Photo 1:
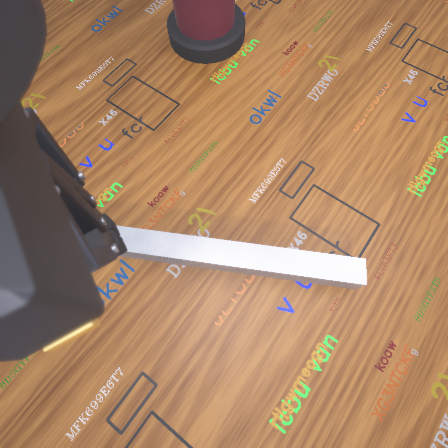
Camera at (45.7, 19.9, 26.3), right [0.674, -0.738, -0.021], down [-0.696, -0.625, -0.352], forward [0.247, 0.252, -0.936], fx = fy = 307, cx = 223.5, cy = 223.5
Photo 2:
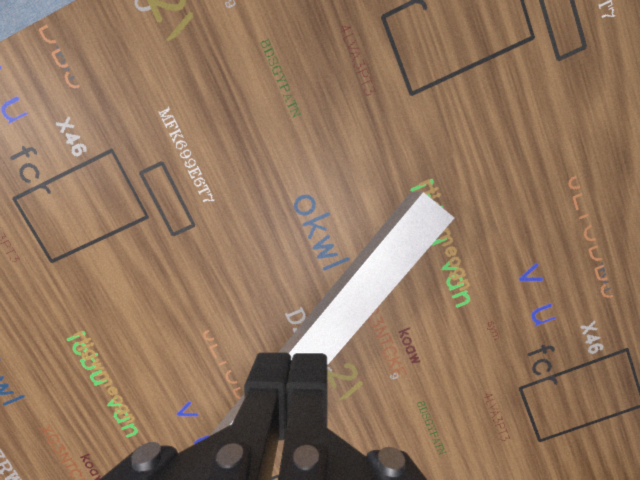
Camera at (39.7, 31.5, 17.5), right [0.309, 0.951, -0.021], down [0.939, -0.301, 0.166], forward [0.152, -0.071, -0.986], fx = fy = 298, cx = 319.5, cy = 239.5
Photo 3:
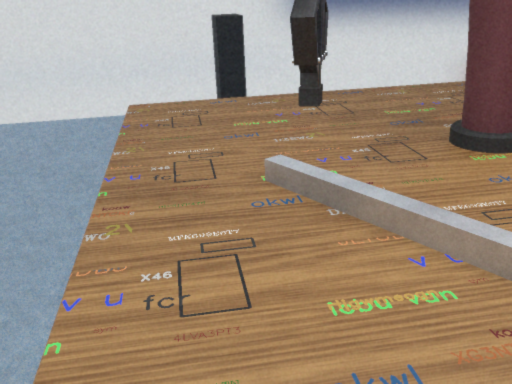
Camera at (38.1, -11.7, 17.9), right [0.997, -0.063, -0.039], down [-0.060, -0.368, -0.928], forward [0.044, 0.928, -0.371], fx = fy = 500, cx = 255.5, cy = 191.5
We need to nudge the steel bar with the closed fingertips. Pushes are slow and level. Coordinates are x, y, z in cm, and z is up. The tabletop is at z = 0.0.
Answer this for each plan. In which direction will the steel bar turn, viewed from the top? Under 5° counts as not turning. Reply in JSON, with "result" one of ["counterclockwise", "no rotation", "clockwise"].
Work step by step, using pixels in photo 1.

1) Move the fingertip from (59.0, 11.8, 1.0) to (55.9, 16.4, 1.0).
Center of mass: (206, 253)
Path: (414, 281) to (345, 272)
Looking along the push, its line passes 0.1 cm right of the center of mass.
That leaves almost no lever to turn it.
Answer: {"result": "no rotation"}
